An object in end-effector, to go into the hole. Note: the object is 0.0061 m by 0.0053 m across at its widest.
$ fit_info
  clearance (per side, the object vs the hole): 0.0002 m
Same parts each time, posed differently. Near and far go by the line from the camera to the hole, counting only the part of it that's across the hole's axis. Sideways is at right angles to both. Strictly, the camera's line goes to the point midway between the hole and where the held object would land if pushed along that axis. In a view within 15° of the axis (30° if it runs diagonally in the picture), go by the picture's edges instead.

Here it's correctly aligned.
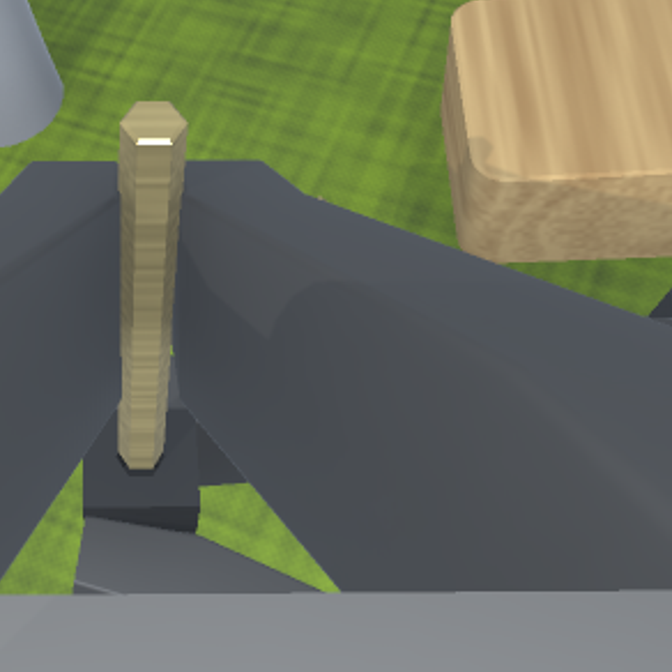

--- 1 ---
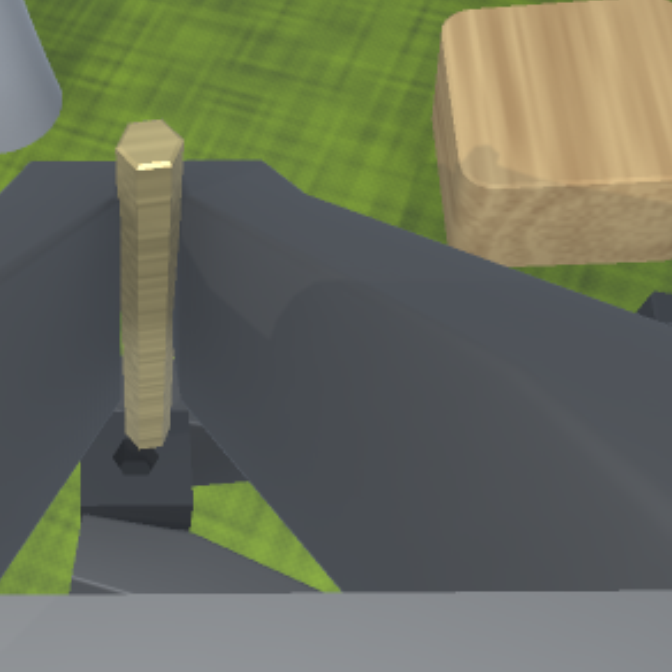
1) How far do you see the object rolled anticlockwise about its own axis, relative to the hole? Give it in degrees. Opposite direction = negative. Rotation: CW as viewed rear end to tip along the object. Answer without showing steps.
8
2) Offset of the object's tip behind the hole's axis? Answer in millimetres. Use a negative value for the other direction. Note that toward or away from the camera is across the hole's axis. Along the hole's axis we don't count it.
1

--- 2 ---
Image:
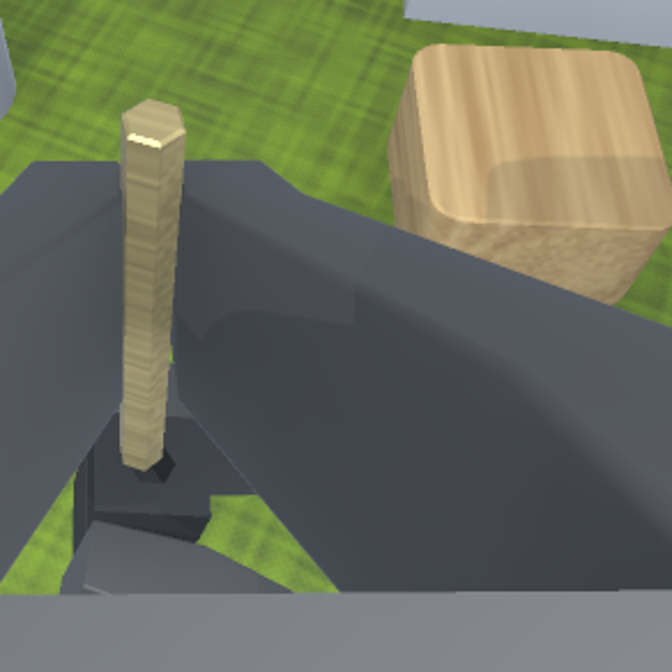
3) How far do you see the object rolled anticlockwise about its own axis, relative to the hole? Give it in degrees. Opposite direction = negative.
-21
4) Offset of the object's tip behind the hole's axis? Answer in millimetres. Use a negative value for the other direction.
1
